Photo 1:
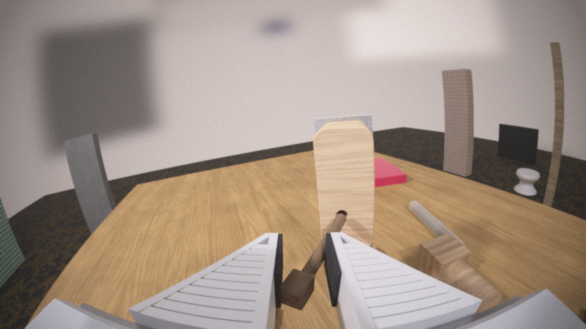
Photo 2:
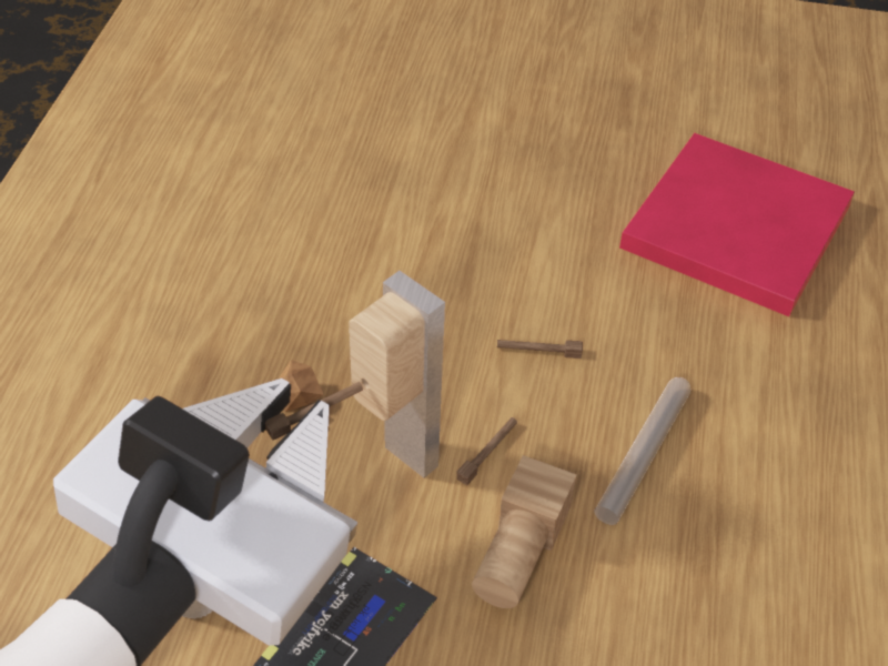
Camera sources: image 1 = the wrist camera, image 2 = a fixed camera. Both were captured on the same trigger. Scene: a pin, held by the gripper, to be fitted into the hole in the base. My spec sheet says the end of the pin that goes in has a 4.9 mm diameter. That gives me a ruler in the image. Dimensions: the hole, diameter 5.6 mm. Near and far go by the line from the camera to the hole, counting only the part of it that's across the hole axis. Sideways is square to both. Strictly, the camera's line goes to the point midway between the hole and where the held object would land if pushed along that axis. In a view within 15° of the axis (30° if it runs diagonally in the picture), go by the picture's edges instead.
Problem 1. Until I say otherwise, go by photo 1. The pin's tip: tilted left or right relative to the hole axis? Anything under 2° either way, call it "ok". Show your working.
Tip at [341, 218]
50 mm back along its center line: [292, 296]
If it were straight, that would be at [332, 299]
The difference has a component of 40.5 px left
At about 3.37 px/mm, that's 40.5 / 3.37 = 12.0 mm
Its back end leans asin(12.0 / 50) = 14° that way, so its tip points right
Answer: right

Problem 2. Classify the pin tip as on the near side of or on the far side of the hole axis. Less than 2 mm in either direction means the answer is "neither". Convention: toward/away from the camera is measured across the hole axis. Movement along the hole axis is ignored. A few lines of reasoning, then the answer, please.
Photo 1: tip at [341, 218], hole at [341, 215]
Photo 2: tip at [360, 386], hole at [365, 383]
Let g be the gap along the axis, d the offset away from photo 1's camera, and s the offset to the right in photo 1
s ≈ 0.0 mm
In photo 1 it looks 1.3 mm out along the axis: 0.47 g + 0.88 d = 1.3
In photo 2 it looks 2.7 mm out along the axis: 0.9 g + 0.4 d - 0.19 s = 2.7
Solving: g = 3.1 mm, d = -0.2 mm
Answer: neither

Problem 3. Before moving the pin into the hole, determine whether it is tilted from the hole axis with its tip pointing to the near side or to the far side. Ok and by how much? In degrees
near side, 3°
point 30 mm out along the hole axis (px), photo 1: [338, 253]
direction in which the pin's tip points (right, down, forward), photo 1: [0.45, -0.31, 0.84]
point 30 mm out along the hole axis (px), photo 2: [321, 416]
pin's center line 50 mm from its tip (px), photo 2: [271, 429]
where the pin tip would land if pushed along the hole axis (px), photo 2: [365, 382]
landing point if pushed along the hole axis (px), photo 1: [341, 215]
